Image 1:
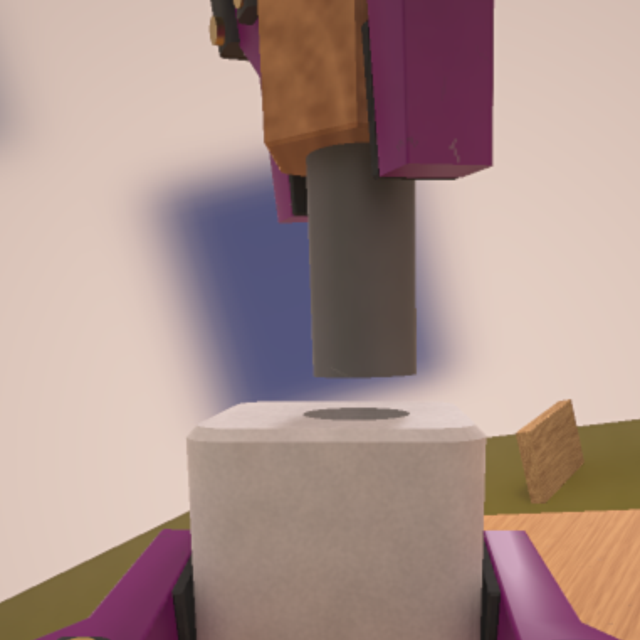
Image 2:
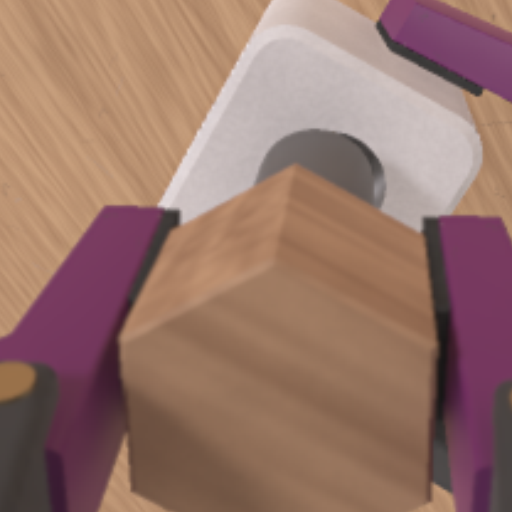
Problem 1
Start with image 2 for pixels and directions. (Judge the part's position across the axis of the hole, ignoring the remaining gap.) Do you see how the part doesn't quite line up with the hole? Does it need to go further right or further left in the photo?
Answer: It needs to go further right.

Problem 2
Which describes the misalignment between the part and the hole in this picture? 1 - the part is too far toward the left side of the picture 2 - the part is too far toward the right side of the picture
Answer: 1

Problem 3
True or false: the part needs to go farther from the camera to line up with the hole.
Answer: True
